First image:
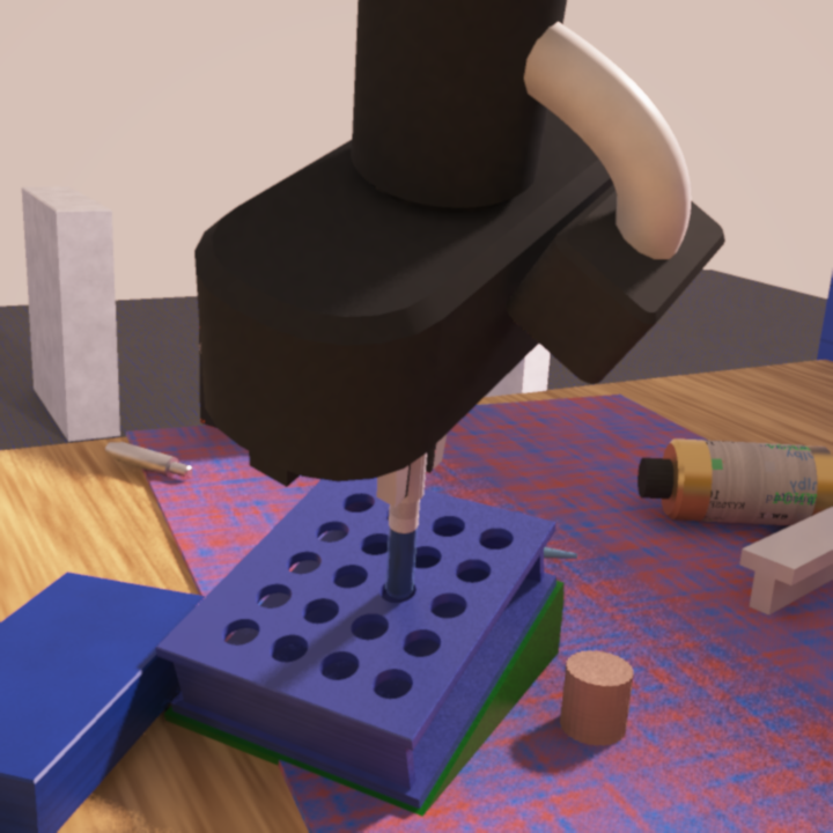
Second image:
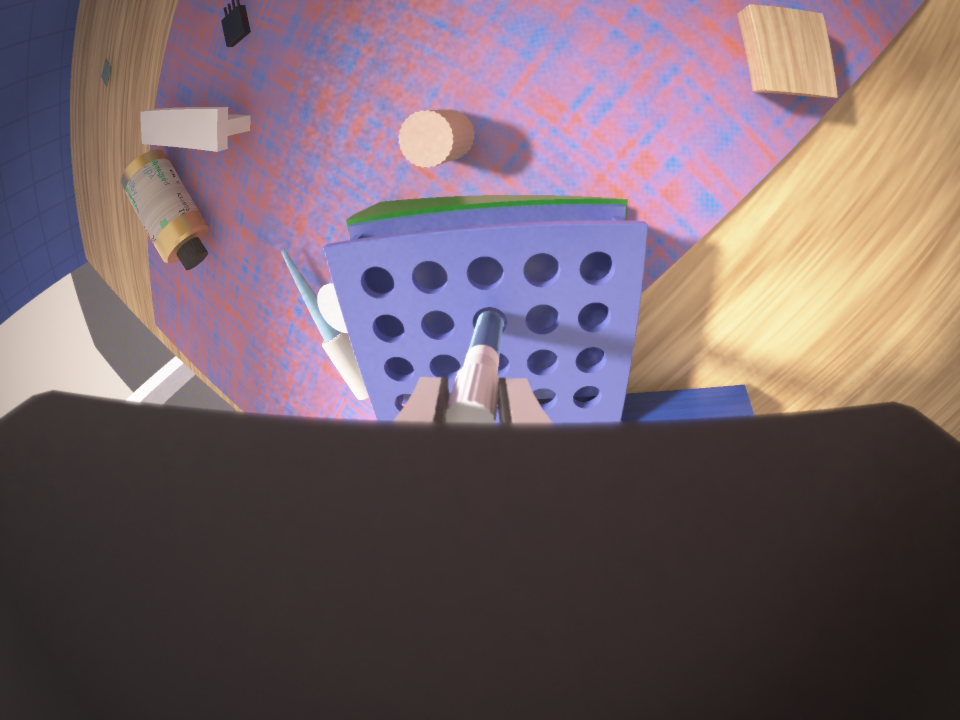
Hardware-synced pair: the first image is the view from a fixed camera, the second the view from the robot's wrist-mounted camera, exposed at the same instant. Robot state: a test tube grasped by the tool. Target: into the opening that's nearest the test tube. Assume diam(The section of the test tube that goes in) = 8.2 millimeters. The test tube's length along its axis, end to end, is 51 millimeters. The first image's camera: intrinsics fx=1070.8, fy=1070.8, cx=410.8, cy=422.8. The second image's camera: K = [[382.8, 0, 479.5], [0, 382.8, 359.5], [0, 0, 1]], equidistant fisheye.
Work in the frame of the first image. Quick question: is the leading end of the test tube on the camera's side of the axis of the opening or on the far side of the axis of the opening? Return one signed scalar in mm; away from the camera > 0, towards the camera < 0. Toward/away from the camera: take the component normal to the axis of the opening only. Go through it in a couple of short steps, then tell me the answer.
The first image: leading end at (399, 590), opening at (398, 590)
The second image: leading end at (490, 321), opening at (489, 322)
Let g be the gap along the axis, d the offset away from the first image's camera, and s the offset to the right in the first image
s ≈ 0.3 mm
In the first image it looks 0.1 mm out along the axis: 0.76 g + 0.65 d = 0.1
In the second image it looks 0.3 mm across the axis (right is positive): -0.76 d - 0.65 s = 0.3
Solving: g = 0.7 mm, d = -0.7 mm
Answer: -0.7

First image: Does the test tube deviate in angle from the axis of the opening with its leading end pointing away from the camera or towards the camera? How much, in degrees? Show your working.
If it were straight, the test tube would be seen about 49° from end-on
It's seen about 48° from end-on
Its rear end leans 49 - 48 = 1° towards the camera, so its leading end points away from the camera
Answer: Away, 1°

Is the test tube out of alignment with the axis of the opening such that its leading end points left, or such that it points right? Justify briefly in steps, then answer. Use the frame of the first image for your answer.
Leading end at (399, 590)
30 mm back along its center line: (404, 509)
If it were straight, that would be at (389, 508)
The difference has a component of 14.3 px right
At about 3.57 px/mm, that's 14.3 / 3.57 = 4.0 mm
Its rear end leans asin(4.0 / 30) = 8° that way, so its leading end points left
Answer: Left

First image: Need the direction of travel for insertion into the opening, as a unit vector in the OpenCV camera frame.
[0.08, 0.84, 0.53]

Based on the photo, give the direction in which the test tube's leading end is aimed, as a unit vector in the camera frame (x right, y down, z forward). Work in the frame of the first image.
[-0.05, 0.83, 0.55]

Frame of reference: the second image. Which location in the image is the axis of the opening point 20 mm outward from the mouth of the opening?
(487, 359)

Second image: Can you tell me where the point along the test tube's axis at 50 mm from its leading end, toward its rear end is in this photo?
(470, 419)

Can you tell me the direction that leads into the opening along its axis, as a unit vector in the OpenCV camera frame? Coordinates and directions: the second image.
[0.05, -0.58, 0.81]

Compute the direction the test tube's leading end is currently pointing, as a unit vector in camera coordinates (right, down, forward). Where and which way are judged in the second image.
[0.11, -0.47, 0.87]

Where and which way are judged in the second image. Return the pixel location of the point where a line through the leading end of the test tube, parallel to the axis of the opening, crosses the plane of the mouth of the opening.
(490, 320)

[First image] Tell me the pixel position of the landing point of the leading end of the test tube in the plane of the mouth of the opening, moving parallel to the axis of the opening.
(399, 591)
